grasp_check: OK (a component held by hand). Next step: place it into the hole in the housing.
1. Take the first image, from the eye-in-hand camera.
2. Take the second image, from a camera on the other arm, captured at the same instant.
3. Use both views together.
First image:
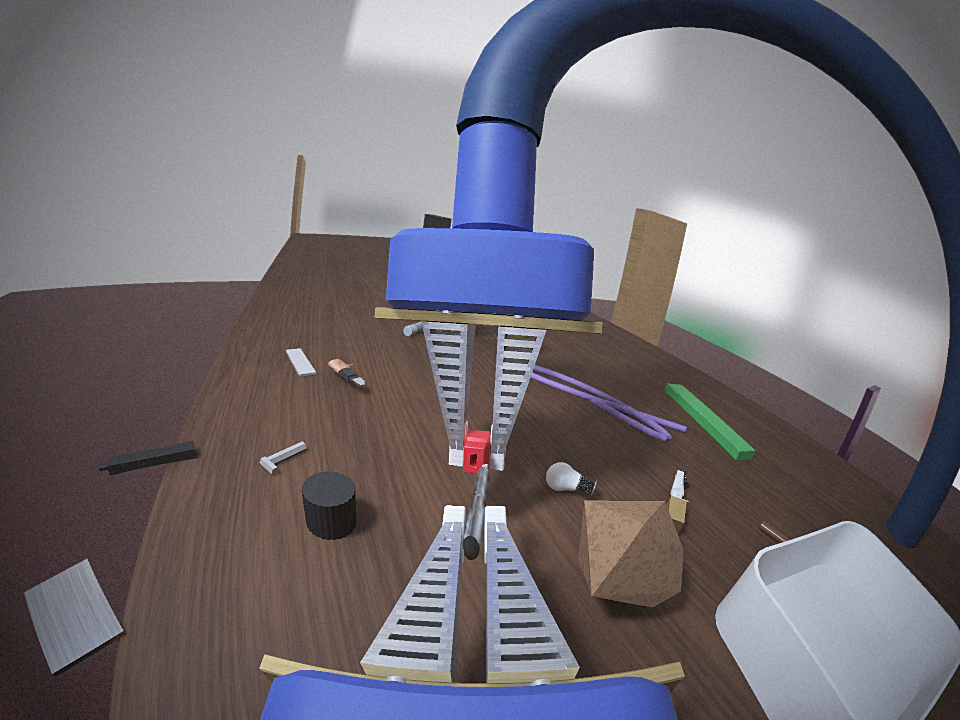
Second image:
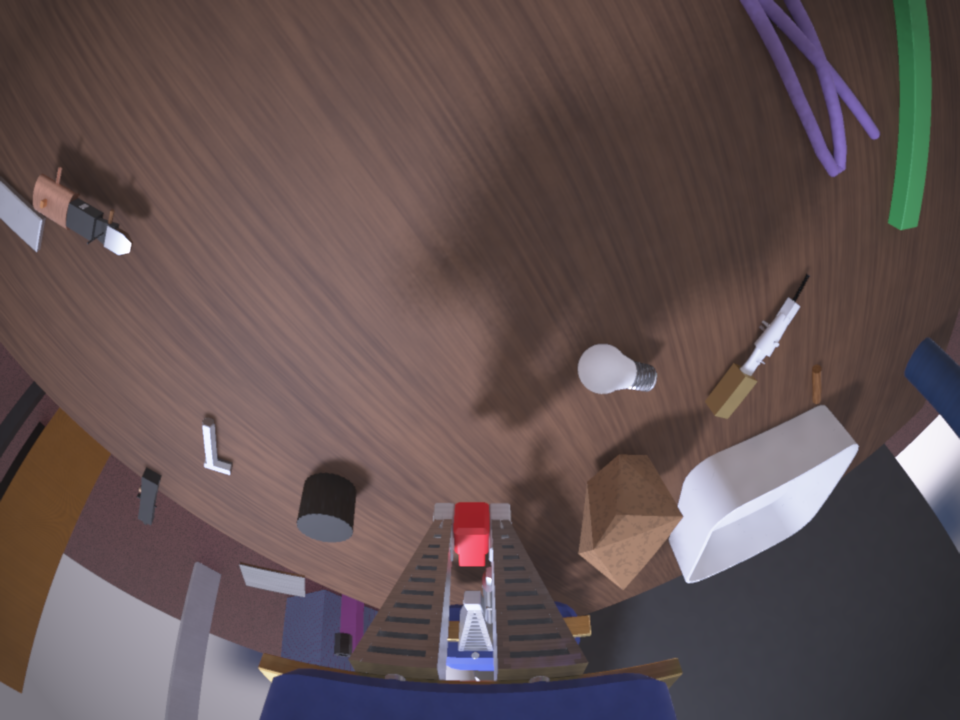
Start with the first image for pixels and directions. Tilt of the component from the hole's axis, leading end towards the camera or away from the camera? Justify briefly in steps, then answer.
Leading end at (484, 469)
50 mm back along its center line: (471, 541)
If it were straight, that would be at (468, 524)
The difference has a component of 16.2 px away from the camera
At about 2.24 px/mm, that's 16.2 / 2.24 = 7.2 mm
Its back end leans asin(7.2 / 50) = 8° that way, so its leading end points towards the camera
=> towards
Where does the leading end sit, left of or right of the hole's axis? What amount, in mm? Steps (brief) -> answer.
Leading end at (484, 469), hole at (473, 460)
Gap along the axis ≈ 12.4 mm
Pushed straight in, it lands at (487, 459)
Its miss has a component of 13.0 px right
Scale that way ≈ 2.01 px/mm
Offset = 13.0 / 2.01 = 6.5 mm
=> right, 6.5 mm
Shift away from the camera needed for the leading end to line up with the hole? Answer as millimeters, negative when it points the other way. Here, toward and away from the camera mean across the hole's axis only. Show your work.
The first image: leading end at (484, 469), hole at (473, 460)
The second image: leading end at (489, 572), hole at (472, 553)
Let g be the gap along the axis, d the offset away from the first image's camera, and s the offset to the right in the first image
s ≈ 6.5 mm
In the first image it looks 2.0 mm out along the axis: 0.41 g + 0.91 d - 0.04 s = 2.0
In the second image it looks 9.0 mm out along the axis: 0.61 g - 0.78 d - 0.16 s = 9.0
Solving: g = 12.5 mm, d = -3.1 mm
=> 3.1
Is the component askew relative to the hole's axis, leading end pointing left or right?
left
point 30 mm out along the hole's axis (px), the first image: (463, 487)
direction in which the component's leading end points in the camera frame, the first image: [0.10, -0.30, 0.95]
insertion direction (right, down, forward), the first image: [0.13, -0.15, 0.98]
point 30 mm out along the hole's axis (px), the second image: (473, 590)
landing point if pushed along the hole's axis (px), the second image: (489, 556)
